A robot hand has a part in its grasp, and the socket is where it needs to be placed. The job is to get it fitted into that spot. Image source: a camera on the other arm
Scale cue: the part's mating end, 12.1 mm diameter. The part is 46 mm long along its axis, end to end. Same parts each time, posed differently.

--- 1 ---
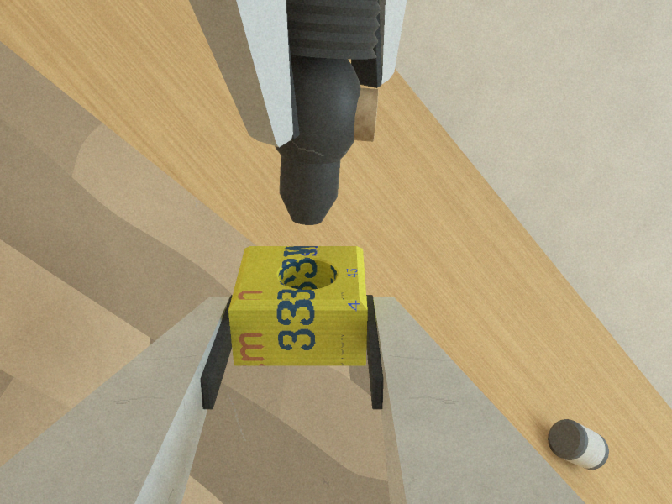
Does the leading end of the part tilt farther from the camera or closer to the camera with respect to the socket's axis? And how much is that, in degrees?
Closer, 7 degrees
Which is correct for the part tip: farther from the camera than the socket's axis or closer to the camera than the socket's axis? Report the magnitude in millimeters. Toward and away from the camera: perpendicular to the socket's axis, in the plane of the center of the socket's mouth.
Closer, 0.1 mm
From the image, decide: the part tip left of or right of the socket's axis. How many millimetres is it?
Right, 0.1 mm
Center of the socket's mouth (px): [307, 273]

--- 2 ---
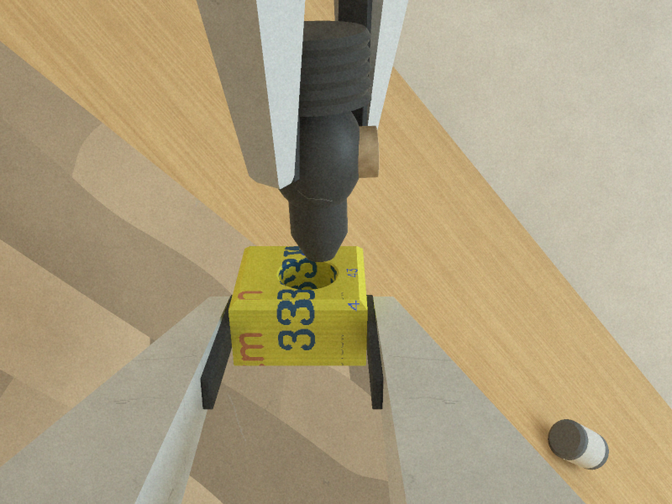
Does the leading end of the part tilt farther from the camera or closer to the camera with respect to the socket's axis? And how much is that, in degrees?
Closer, 1 degree
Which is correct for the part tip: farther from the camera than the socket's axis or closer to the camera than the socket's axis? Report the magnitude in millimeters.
Closer, 0.6 mm
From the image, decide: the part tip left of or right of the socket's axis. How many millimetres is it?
Right, 2.8 mm
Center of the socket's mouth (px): [307, 273]

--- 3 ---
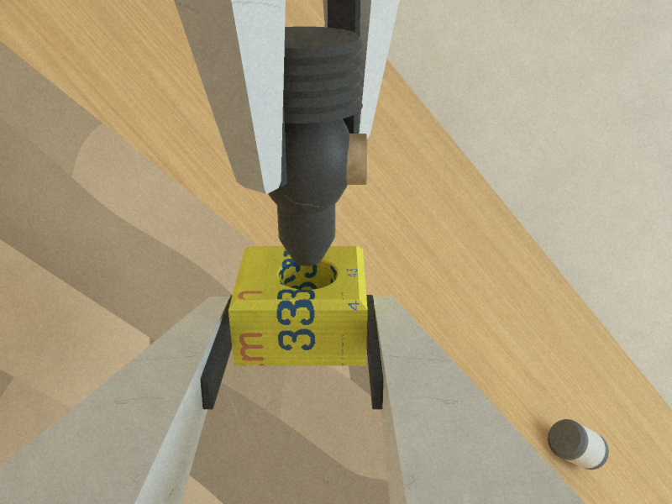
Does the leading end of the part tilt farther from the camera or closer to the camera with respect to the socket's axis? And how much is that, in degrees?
0 degrees
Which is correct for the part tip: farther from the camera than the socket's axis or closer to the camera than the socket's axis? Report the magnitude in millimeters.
0.0 mm
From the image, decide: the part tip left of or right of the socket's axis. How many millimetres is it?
0.0 mm
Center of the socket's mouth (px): [307, 273]

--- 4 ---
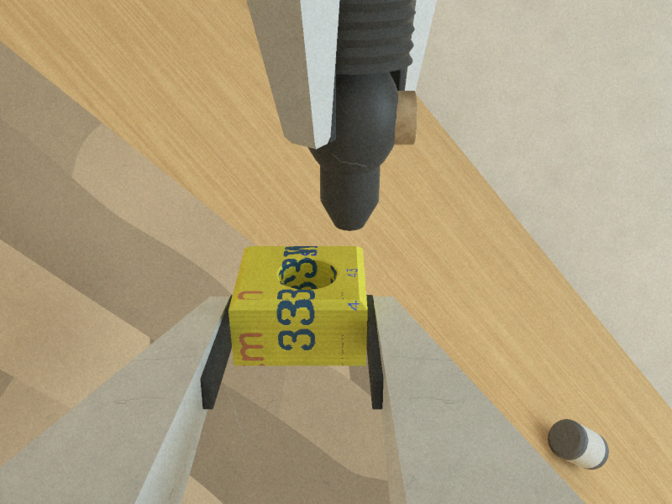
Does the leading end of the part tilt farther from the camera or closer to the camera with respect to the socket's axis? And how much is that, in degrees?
0 degrees
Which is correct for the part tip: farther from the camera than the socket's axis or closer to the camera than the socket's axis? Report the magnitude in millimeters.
Closer, 0.5 mm
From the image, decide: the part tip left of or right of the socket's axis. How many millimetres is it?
Right, 9.0 mm
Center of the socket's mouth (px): [307, 273]

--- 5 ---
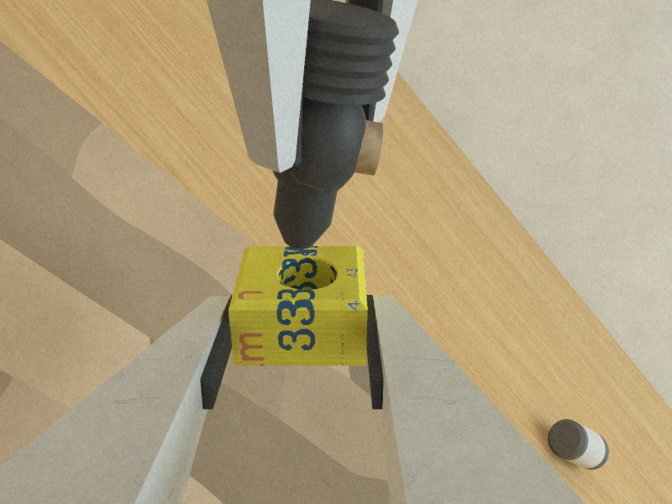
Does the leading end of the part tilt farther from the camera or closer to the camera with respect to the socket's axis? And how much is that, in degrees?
Farther, 2 degrees
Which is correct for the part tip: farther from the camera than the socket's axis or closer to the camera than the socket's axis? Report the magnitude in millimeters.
Closer, 2.2 mm
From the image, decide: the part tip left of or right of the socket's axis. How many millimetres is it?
Left, 1.8 mm
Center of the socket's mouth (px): [307, 273]

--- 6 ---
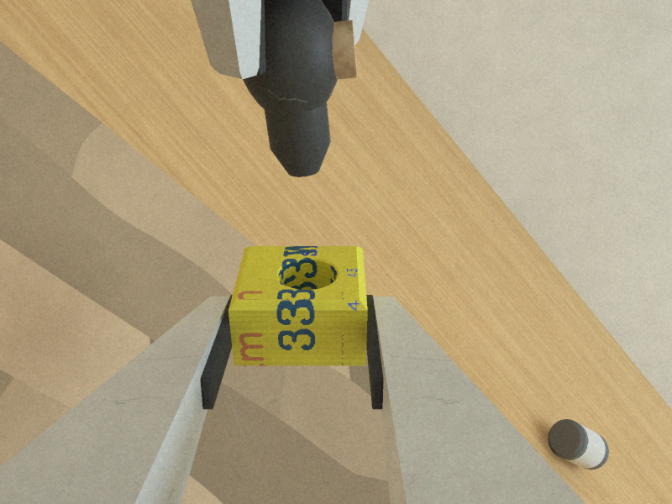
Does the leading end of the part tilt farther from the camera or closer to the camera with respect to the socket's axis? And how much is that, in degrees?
Closer, 2 degrees
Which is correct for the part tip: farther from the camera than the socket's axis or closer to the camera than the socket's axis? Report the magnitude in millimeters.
0.0 mm
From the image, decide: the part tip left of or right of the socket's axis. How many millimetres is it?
Left, 0.3 mm
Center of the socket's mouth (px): [307, 273]

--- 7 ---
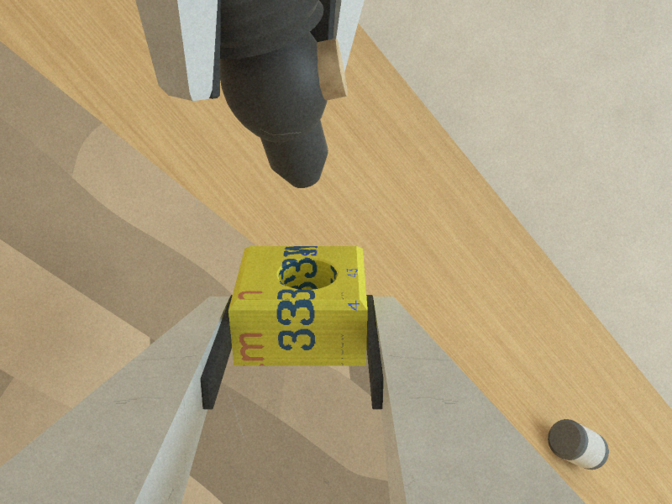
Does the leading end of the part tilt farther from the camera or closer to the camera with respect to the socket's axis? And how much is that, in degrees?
Farther, 15 degrees
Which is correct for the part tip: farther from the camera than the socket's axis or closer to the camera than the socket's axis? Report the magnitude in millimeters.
Farther, 1.8 mm
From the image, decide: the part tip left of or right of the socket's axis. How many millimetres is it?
0.0 mm
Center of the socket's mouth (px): [307, 273]
